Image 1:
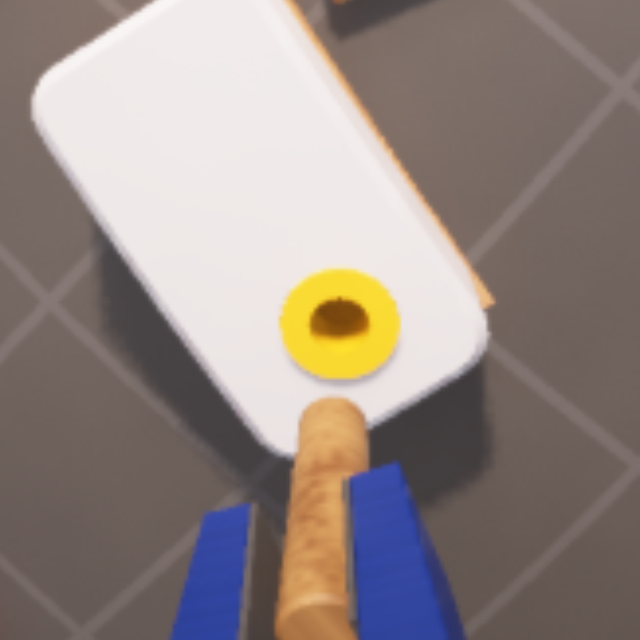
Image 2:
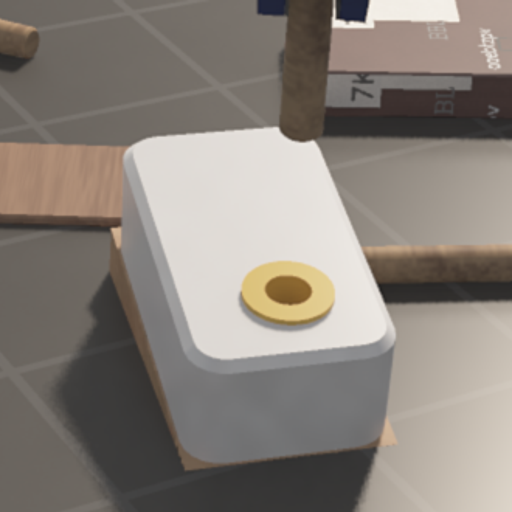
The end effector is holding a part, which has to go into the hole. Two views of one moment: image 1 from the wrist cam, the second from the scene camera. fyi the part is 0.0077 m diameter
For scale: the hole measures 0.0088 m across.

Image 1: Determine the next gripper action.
It's lined up and straight, so guide it straight in.
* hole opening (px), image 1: (339, 325)
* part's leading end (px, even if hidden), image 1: (333, 423)
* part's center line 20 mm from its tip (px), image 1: (329, 505)
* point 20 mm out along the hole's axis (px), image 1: (337, 376)
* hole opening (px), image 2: (288, 290)
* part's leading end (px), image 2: (300, 131)
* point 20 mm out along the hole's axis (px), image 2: (295, 203)
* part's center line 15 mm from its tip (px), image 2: (306, 59)
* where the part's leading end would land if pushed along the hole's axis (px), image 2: (287, 288)
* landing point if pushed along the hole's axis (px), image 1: (337, 323)
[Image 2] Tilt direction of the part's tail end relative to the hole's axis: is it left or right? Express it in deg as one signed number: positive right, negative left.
0
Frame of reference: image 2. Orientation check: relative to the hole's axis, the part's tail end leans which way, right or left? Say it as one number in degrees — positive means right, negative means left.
0
